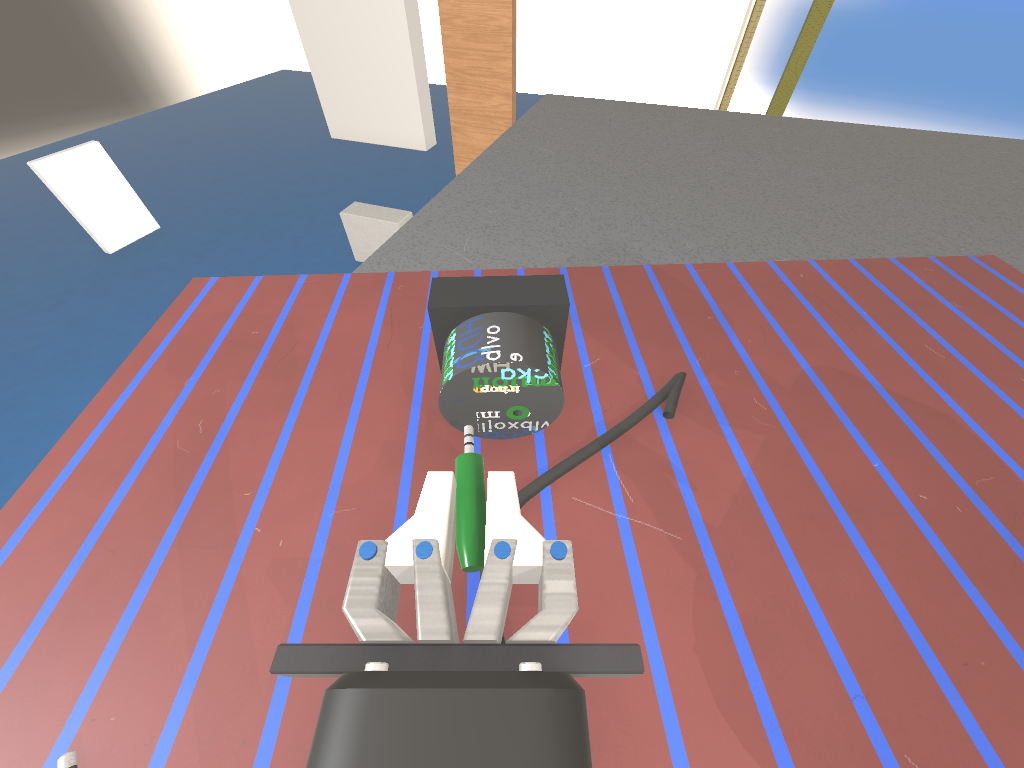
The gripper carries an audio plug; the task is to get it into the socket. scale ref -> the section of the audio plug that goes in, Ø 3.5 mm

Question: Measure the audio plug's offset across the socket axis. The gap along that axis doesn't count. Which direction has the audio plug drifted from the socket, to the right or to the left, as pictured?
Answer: It has drifted to the left.
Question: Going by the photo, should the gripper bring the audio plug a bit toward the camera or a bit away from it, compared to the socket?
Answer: A bit away from the camera, 4.8 mm.
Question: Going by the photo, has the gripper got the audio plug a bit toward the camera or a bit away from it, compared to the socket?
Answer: A bit toward the camera, 4.8 mm.
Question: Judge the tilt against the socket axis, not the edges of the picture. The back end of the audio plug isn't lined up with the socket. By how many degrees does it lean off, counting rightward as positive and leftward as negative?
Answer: +4°
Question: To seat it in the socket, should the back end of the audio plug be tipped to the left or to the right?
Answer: left
